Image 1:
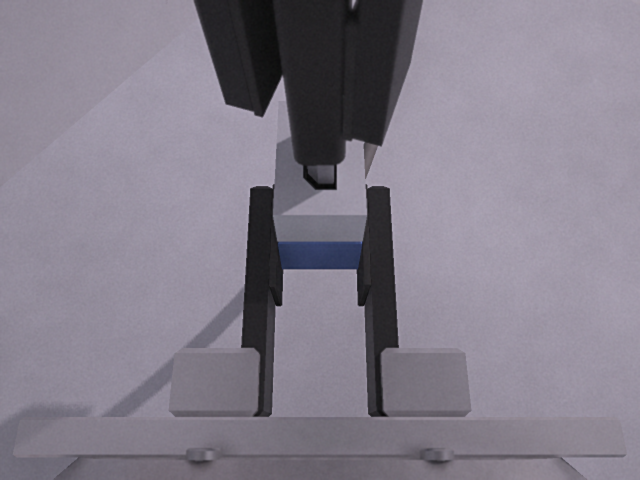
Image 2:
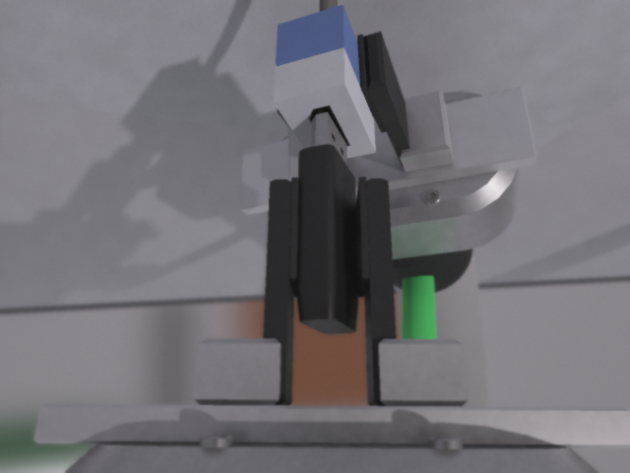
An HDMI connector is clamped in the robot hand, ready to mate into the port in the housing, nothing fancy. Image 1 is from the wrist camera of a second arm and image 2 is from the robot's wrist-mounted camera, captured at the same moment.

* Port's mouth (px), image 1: [319, 154]
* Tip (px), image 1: [320, 150]
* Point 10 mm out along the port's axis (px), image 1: [319, 116]
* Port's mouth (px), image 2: [328, 129]
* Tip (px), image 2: [328, 130]
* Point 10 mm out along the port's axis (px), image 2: [328, 165]
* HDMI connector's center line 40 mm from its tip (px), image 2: [329, 301]
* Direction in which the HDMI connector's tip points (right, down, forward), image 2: [0.01, -0.93, 0.36]
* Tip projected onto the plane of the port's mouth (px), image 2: [328, 128]
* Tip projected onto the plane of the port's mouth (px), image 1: [320, 152]

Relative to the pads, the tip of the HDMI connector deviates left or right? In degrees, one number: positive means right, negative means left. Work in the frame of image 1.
0

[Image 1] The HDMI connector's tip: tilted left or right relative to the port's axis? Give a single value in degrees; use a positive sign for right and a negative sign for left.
1

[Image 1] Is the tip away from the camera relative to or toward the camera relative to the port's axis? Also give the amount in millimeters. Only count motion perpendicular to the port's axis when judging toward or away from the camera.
Away, 0.4 mm

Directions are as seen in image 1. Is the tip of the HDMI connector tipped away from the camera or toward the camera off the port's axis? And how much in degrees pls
Away, 4°

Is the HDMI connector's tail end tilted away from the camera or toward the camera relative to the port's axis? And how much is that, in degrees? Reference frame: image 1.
Toward, 4°
